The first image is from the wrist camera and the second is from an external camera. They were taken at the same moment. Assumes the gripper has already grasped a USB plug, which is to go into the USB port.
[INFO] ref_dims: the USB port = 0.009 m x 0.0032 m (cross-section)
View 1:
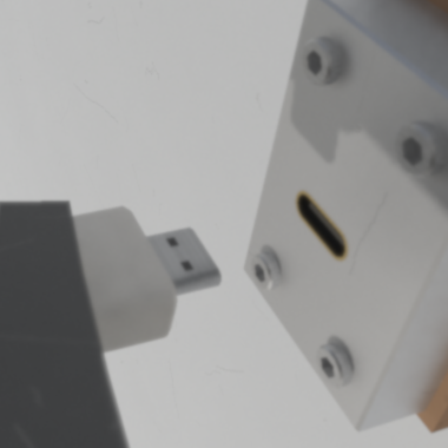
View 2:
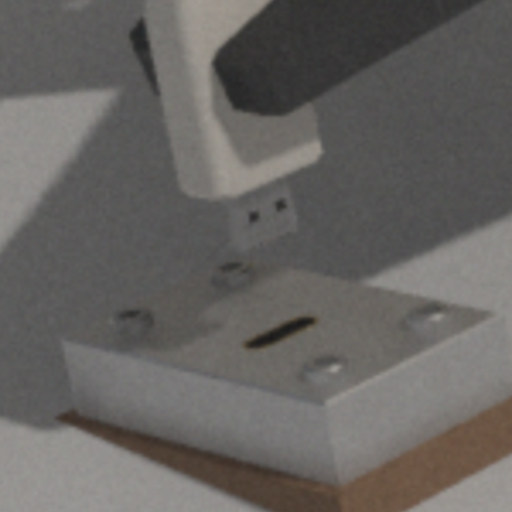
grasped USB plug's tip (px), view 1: (204, 255)
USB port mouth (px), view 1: (320, 224)
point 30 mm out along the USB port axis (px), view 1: (60, 289)
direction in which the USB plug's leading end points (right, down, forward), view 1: [0.95, -0.17, 0.24]
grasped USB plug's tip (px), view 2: (265, 239)
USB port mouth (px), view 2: (280, 333)
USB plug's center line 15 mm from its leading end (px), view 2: (237, 101)
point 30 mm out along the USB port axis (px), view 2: (232, 62)
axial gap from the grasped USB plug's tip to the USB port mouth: 12.1 mm
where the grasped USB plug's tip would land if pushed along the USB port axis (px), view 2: (285, 347)
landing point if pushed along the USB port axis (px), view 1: (300, 231)

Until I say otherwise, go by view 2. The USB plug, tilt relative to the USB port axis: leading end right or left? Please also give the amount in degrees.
1 degree right

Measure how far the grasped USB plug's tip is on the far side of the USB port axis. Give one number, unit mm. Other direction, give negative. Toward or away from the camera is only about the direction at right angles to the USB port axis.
-4.5

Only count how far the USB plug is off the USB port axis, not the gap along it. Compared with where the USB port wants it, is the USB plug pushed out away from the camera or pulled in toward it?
Pulled in

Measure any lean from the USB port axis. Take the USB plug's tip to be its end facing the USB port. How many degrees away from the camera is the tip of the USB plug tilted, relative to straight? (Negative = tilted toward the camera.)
-2°

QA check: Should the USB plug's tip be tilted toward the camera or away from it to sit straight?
The tip should be tilted 2° away from the camera.

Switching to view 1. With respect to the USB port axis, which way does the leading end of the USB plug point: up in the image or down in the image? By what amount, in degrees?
1 degree down

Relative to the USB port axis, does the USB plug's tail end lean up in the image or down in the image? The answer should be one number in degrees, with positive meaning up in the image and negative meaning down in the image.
1
